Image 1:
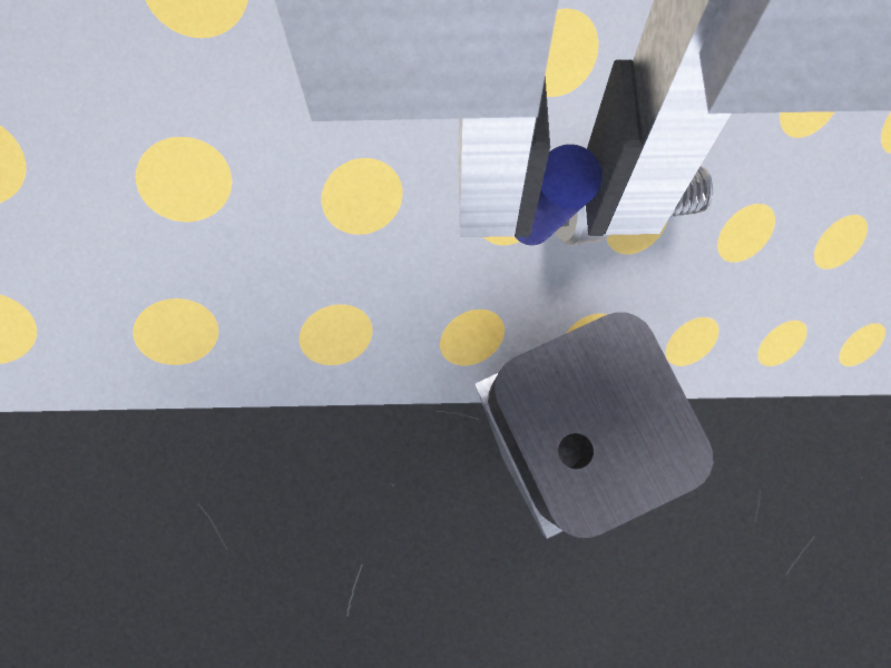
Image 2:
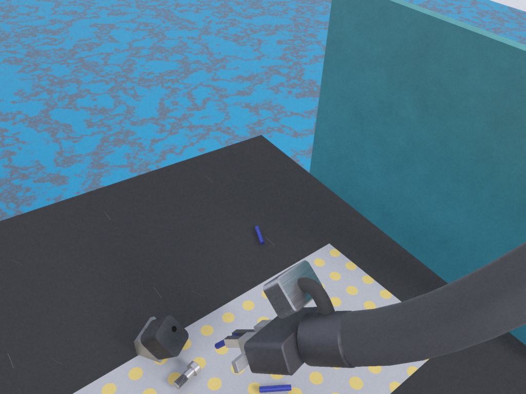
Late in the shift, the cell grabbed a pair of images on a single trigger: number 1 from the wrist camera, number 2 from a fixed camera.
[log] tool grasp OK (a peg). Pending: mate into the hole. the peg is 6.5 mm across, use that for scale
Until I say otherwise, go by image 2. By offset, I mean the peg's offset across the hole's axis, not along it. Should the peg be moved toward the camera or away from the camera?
toward the camera
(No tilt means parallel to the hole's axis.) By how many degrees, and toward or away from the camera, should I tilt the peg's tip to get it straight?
3 degrees, toward the camera.
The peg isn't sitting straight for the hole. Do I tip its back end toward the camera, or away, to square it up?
Away
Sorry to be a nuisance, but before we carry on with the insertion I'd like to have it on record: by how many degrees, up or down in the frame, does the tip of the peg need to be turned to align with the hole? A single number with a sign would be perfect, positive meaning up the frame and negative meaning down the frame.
+10°
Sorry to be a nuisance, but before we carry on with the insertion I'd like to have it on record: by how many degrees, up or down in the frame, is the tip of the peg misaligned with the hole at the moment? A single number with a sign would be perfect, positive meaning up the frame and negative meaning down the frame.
-10°
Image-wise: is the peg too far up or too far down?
Too far down
